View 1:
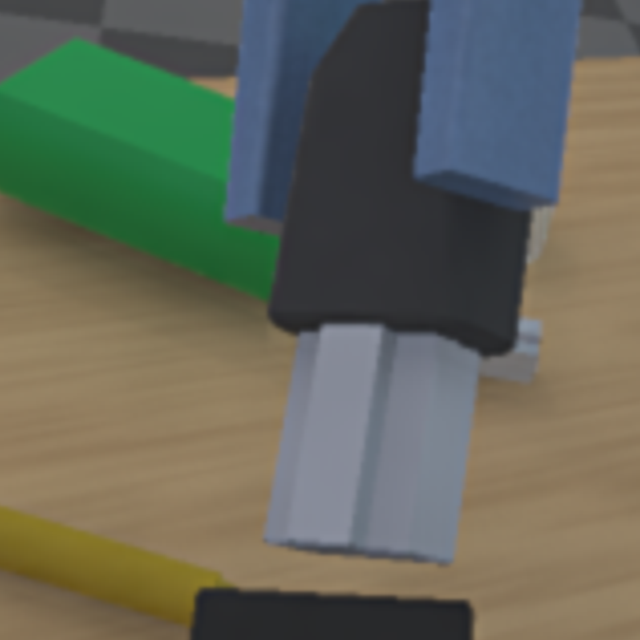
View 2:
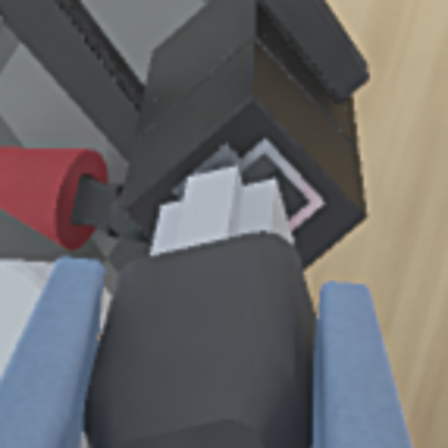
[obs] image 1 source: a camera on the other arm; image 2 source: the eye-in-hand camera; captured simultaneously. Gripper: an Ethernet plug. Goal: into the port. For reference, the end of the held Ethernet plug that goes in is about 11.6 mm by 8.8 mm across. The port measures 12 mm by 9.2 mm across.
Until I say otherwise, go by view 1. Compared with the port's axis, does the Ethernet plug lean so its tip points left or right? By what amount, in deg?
3° left

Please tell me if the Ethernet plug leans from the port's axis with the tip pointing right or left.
Left

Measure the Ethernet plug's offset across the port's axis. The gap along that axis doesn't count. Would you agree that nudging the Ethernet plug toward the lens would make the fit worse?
Yes

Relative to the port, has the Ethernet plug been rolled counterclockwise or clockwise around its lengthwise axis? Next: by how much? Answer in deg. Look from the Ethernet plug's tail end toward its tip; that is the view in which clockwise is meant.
27° clockwise

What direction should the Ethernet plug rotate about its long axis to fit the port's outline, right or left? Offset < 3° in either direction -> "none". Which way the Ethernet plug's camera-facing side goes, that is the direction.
Right
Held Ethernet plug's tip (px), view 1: (358, 554)
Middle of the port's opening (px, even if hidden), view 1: (345, 598)
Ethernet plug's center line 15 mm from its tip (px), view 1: (390, 339)
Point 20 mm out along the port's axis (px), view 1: (373, 313)
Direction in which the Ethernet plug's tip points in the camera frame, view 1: [-0.10, 0.91, -0.39]
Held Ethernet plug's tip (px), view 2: (227, 221)
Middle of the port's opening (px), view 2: (243, 214)
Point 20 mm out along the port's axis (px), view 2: (238, 315)
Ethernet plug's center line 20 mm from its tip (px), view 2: (211, 333)
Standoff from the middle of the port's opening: 0.0029 m
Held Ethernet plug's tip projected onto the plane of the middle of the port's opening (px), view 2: (228, 208)
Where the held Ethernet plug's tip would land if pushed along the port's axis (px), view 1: (354, 598)

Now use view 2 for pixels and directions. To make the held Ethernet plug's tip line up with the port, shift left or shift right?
Right

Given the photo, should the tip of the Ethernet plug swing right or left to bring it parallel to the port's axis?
Left

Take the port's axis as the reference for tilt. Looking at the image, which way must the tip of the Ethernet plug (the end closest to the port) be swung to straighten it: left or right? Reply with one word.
left
